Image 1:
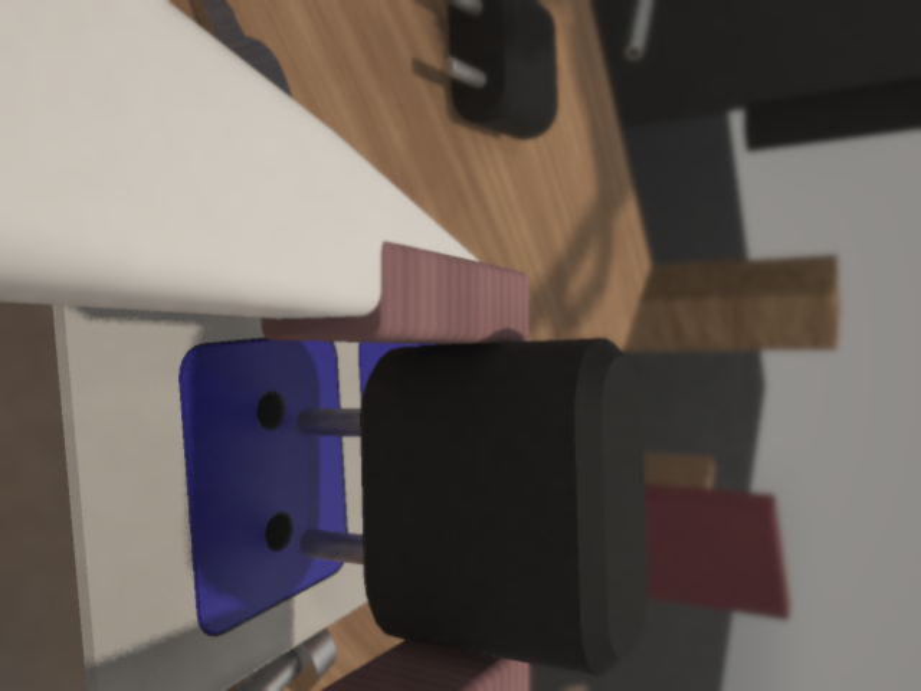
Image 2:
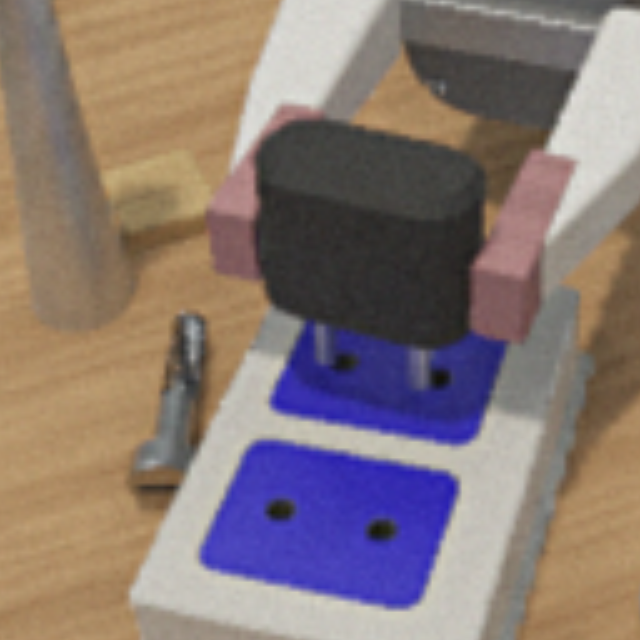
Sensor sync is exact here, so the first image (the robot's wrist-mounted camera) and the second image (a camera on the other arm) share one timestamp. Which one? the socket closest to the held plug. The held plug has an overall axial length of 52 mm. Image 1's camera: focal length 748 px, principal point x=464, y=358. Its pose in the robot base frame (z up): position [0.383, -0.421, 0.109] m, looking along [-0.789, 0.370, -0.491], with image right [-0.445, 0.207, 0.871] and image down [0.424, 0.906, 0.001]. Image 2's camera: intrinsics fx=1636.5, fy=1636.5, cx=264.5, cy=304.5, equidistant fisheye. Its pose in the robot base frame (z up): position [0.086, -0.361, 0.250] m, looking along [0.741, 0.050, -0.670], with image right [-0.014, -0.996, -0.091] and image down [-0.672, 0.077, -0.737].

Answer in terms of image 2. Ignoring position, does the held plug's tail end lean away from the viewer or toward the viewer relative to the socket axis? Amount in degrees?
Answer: 0°
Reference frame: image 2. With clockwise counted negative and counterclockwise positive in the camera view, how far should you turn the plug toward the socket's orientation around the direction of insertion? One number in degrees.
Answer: +5°
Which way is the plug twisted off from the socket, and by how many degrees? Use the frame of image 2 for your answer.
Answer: Clockwise, 5°
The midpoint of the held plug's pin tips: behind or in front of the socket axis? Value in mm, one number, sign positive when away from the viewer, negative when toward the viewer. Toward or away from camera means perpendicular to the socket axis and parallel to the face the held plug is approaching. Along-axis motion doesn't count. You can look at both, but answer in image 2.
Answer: -2.8
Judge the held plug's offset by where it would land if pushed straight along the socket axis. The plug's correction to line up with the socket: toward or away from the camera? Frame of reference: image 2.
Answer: Away
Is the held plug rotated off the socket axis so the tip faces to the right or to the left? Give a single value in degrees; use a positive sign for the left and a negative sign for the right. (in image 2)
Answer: 2
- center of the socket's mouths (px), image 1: x=275, y=471
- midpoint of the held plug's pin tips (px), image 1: x=305, y=482
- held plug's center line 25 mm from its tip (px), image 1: x=440, y=491
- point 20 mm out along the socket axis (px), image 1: x=380, y=482
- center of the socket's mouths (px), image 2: x=390, y=370
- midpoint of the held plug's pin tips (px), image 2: x=372, y=371
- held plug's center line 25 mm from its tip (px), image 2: x=371, y=274
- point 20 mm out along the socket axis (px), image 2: x=386, y=293
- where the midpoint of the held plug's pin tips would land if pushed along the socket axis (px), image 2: x=373, y=381
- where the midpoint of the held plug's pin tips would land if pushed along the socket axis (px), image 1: x=293, y=480
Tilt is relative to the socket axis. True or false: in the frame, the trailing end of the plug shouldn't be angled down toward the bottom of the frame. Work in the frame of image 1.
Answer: False
